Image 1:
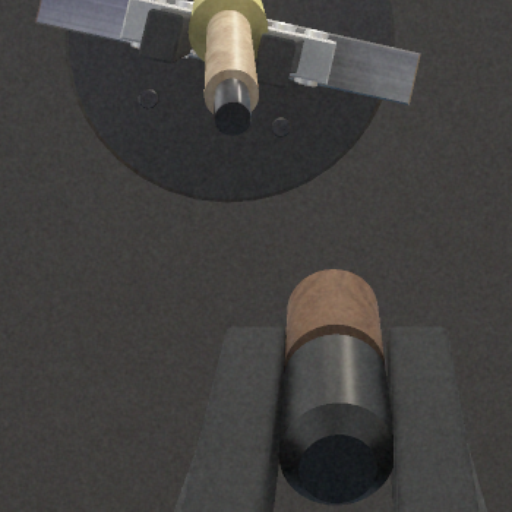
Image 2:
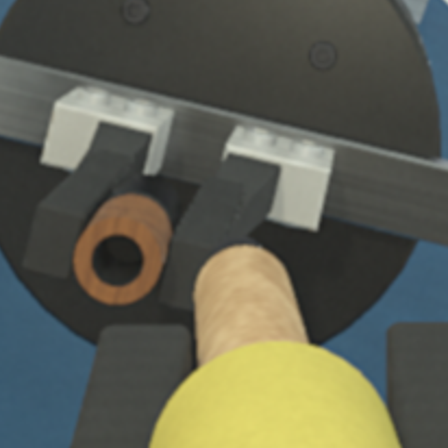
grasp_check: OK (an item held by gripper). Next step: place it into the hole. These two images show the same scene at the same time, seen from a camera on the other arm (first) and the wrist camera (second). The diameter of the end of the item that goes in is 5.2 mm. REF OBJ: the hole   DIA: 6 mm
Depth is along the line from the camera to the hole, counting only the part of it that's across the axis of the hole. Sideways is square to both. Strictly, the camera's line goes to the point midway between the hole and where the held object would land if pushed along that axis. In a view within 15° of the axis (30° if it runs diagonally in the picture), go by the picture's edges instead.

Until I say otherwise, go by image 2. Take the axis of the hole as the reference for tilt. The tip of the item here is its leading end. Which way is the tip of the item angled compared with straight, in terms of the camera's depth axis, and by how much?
Away from the camera, 3°

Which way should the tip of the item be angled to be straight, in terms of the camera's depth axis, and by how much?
Toward the camera, 3°

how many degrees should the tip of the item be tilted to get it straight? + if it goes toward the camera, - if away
+3°

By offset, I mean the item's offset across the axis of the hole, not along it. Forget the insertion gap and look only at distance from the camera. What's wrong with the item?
Too close to the camera.

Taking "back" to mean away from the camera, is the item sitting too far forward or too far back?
too far forward

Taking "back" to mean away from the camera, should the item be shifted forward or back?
back

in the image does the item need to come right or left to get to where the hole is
left

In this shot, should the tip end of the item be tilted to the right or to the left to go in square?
It should be tilted to the right.
